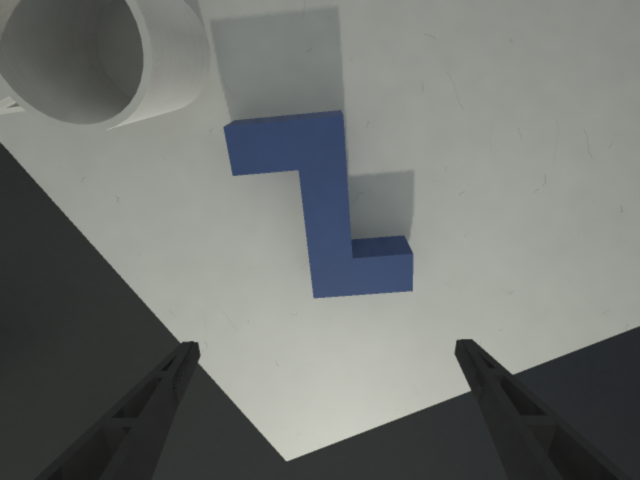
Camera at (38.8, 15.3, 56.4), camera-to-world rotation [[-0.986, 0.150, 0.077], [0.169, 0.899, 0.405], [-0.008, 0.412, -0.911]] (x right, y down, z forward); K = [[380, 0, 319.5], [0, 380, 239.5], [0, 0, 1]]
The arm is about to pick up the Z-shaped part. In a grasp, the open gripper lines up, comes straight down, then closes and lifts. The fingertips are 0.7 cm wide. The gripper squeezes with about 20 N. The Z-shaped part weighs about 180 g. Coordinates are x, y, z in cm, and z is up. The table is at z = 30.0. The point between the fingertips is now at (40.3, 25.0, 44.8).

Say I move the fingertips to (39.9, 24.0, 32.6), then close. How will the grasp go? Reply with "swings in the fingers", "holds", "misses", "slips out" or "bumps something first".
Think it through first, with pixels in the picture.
Open fingertips: (255, 213) and (402, 211)
Their height above the table: 2.6 cm
Way in: clear.
The fingers overlap it by 0.6 cm from their tips.
Width at the pads: 2.9 cm
Once gripped, the pads press on it head-on.
Weight: about 180 g
Center of mass: (326, 208), 0.1 cm horizontally from the middle of where it's gripped
The pads can hold that.
Answer: holds

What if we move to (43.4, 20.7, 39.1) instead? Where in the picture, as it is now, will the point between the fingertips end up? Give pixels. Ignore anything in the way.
(248, 206)

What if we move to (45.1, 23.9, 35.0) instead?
(246, 237)

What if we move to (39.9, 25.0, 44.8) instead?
(337, 346)

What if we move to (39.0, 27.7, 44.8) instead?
(368, 395)
